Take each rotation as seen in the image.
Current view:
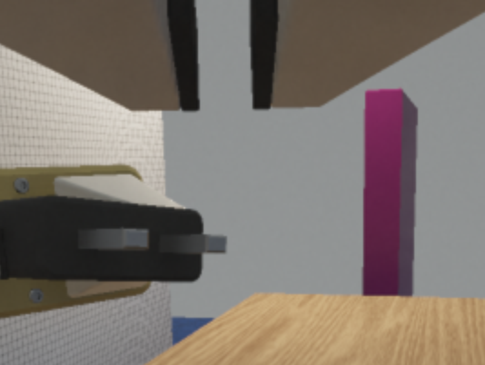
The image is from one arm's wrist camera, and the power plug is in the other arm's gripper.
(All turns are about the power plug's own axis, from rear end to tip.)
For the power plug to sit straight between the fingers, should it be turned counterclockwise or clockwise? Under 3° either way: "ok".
Counterclockwise
